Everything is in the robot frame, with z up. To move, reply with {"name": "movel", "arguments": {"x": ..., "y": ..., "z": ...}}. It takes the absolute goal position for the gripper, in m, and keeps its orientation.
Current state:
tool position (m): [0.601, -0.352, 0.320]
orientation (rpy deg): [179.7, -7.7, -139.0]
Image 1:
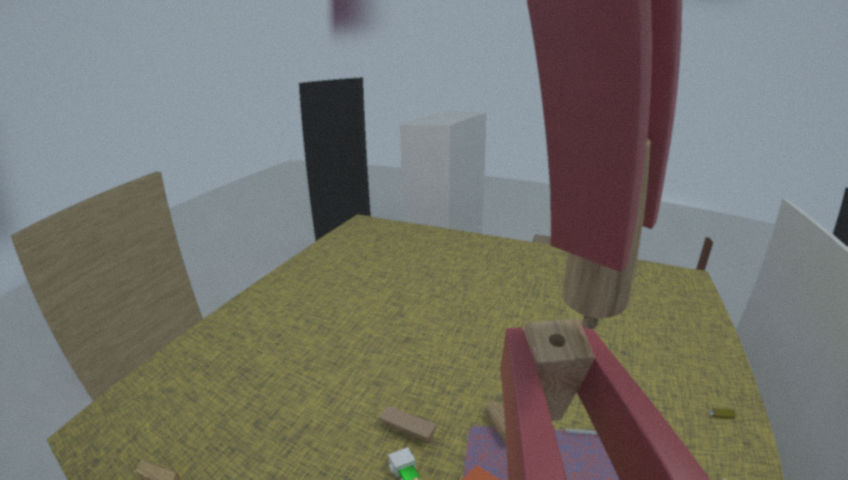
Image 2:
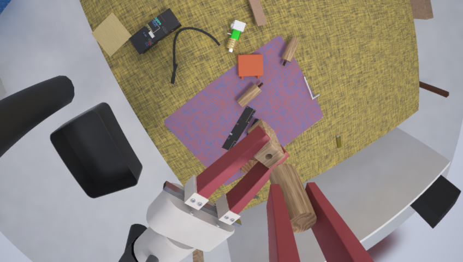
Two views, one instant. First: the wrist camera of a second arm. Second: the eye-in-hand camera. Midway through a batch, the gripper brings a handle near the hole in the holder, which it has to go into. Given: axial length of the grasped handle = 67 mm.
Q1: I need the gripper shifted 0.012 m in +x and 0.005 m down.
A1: {"name": "movel", "arguments": {"x": 0.613, "y": -0.352, "z": 0.315}}
